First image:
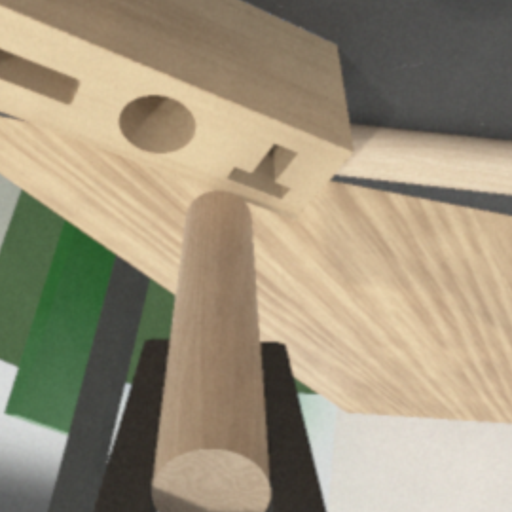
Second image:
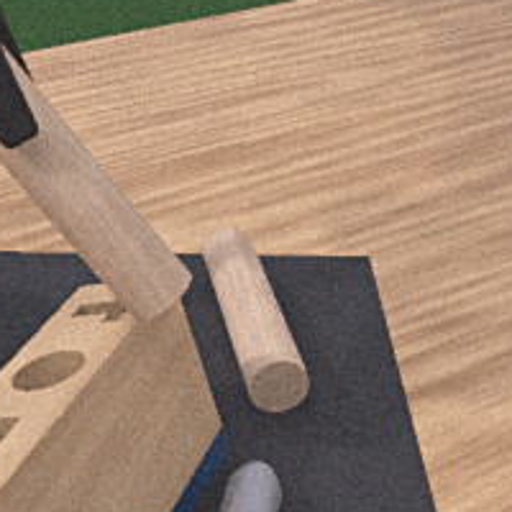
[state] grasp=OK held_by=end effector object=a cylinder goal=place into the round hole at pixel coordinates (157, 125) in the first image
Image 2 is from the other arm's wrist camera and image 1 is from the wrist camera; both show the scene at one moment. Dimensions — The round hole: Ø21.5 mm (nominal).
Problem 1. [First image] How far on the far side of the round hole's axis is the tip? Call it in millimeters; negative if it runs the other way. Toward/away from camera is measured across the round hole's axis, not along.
33.2
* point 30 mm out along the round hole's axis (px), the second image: x=11, y=272
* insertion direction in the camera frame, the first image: [0.02, -0.68, 0.73]
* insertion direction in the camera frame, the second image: [0.30, 0.89, 0.33]
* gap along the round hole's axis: 3.8 mm
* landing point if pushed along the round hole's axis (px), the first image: x=219, y=211
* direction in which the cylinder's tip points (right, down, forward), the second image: [0.61, 0.74, 0.27]

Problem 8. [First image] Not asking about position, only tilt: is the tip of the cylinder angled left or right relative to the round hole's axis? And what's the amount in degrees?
1° right
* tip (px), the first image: x=218, y=220
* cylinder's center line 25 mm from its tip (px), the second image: x=107, y=231
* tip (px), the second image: x=162, y=296
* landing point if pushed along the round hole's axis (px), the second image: x=166, y=308
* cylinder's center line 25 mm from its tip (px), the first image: x=217, y=263
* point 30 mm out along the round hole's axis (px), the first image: x=145, y=205

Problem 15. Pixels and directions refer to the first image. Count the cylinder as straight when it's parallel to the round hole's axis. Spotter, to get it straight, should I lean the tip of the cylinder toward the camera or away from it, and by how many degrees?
Toward the camera, 21°

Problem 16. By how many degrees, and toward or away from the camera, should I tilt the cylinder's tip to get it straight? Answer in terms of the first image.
21 degrees, toward the camera.
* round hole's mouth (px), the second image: x=48, y=370
